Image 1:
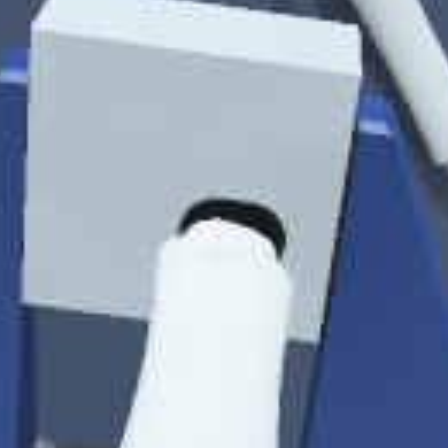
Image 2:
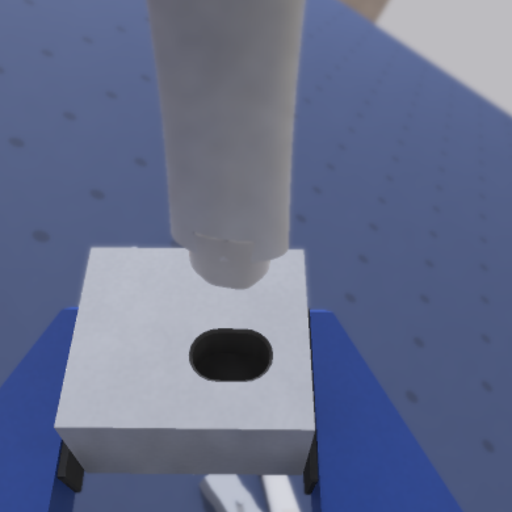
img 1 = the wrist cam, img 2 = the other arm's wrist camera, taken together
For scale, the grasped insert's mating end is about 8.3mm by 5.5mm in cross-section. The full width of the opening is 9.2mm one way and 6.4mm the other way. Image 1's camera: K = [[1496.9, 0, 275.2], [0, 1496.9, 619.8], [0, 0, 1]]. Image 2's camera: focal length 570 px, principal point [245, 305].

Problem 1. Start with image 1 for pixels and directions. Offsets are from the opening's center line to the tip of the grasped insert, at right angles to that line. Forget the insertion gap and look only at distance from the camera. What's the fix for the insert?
Move it away from the camera.

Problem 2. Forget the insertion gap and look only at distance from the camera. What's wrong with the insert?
Too close to the camera.

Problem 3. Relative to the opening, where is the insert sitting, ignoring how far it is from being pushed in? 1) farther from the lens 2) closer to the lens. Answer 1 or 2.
2

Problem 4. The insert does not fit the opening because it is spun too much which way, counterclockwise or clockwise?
clockwise

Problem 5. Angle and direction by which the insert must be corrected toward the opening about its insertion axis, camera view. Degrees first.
10.4° counterclockwise
